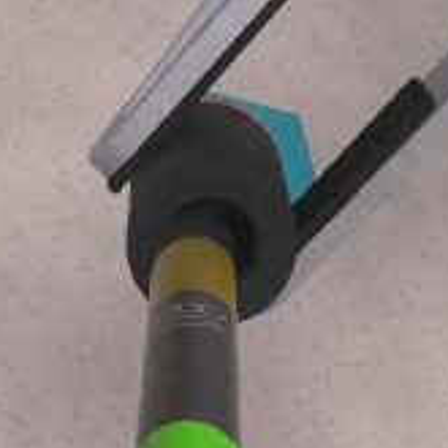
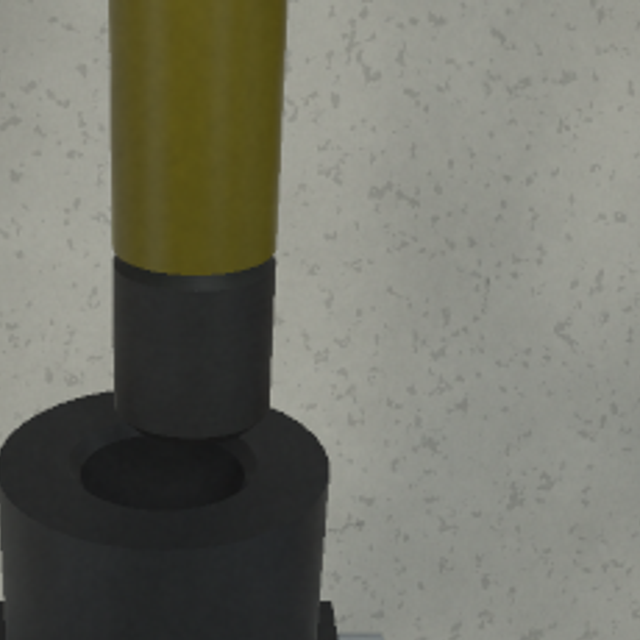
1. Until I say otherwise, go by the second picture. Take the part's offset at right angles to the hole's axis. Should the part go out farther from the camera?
No
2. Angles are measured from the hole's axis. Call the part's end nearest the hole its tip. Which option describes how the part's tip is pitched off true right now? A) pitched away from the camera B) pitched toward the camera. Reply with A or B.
B
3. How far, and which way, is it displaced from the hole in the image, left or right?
2 mm right
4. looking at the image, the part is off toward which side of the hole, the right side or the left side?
the right side
